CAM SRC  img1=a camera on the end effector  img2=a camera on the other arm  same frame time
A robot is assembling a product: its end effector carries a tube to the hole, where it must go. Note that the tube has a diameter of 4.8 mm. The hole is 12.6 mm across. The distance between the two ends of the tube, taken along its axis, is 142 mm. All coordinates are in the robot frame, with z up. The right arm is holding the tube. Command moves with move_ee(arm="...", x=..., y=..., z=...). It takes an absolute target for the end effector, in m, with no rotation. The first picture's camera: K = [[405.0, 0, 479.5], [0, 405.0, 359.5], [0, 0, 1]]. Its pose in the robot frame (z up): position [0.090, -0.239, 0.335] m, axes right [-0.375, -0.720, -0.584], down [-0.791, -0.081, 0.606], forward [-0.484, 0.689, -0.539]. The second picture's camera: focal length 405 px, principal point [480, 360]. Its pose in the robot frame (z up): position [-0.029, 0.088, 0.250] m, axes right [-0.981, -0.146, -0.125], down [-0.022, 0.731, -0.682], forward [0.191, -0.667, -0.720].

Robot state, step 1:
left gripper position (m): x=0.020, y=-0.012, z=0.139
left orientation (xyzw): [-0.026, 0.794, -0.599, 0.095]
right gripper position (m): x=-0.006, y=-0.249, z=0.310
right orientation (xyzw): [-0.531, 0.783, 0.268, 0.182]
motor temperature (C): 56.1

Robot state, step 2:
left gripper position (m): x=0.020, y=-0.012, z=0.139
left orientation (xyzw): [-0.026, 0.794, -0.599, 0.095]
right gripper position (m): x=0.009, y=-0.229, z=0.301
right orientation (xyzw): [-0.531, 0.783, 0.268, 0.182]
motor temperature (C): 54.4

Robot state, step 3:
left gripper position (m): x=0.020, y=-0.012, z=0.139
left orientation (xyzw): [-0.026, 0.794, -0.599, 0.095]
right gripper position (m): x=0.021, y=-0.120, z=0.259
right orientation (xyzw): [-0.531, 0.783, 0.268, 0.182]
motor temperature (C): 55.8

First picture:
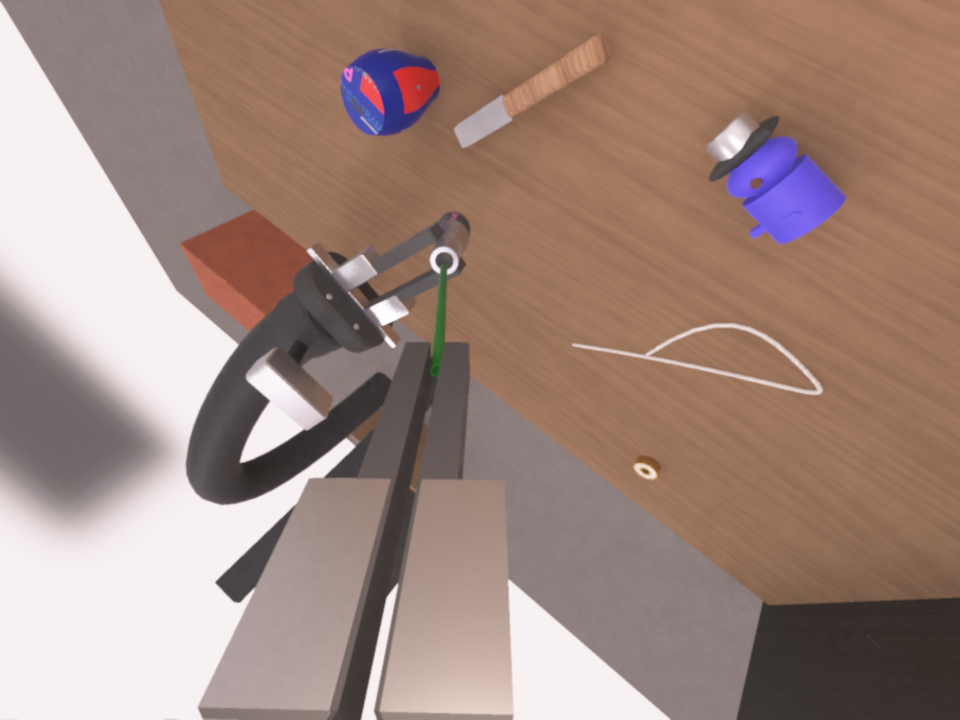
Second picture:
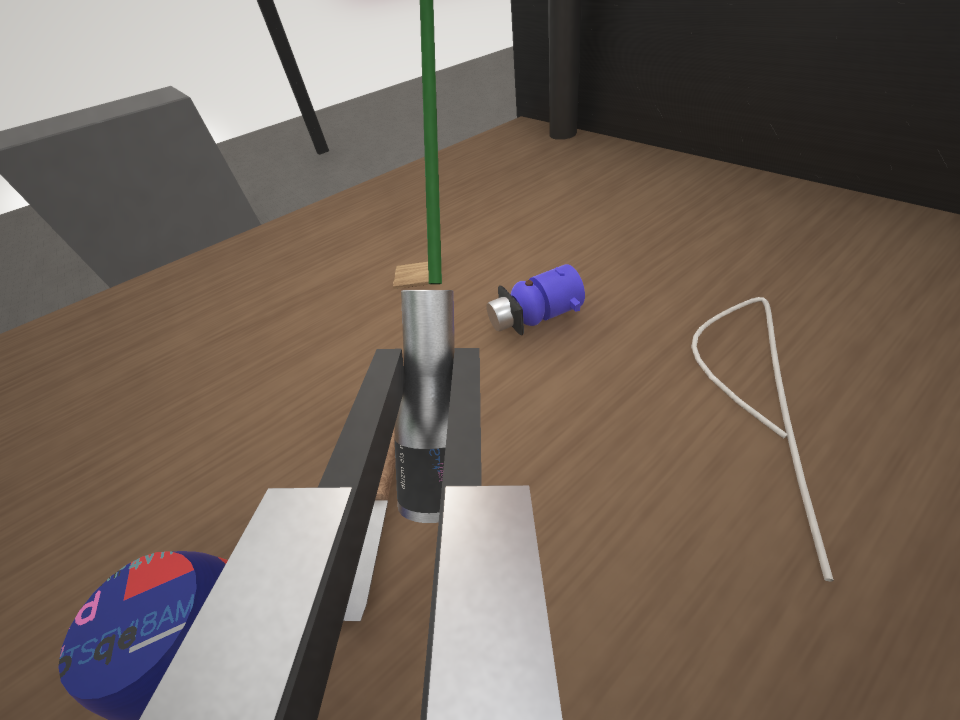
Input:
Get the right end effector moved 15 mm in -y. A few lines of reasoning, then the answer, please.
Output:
Now at x=0.021, y=-0.120, z=0.259
Move by x=0.000, y=-0.015, z=0.000
x: 0.021 + 0.000 = 0.021
y: -0.120 - 0.015 = -0.135
z: 0.259 + 0.000 = 0.259
=> move_ee(arm="right", x=0.021, y=-0.135, z=0.259)
